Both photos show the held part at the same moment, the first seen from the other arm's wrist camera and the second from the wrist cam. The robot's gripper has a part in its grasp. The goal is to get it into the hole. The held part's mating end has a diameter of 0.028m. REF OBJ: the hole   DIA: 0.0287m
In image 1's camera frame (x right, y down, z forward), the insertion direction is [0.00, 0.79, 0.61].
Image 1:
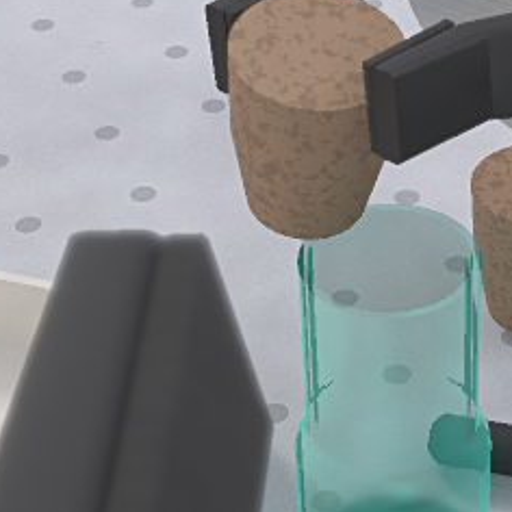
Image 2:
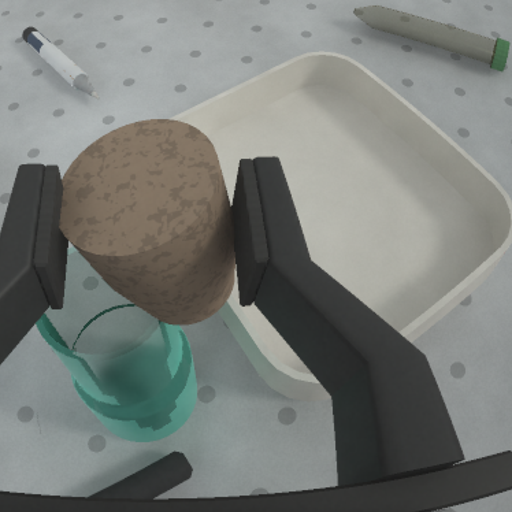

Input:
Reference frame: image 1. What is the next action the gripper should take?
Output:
Swing the part's top 5° left and 9° to the far side, pivoting on its bottom. Move the part 14 mm right and 15 mm to the near side. Then slide it straight in.
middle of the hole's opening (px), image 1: (389, 258)
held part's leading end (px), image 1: (306, 196)
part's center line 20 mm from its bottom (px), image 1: (313, 113)
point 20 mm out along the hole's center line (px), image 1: (388, 164)
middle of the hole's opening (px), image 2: (99, 296)
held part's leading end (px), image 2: (187, 281)
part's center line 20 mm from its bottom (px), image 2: (159, 230)
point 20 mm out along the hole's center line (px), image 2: (77, 250)
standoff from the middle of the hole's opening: 3 mm
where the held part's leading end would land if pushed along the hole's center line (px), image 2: (188, 288)
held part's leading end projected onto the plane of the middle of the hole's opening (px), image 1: (307, 210)

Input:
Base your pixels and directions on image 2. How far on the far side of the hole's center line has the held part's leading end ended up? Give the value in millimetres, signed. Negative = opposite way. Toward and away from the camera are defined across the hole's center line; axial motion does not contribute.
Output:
-5
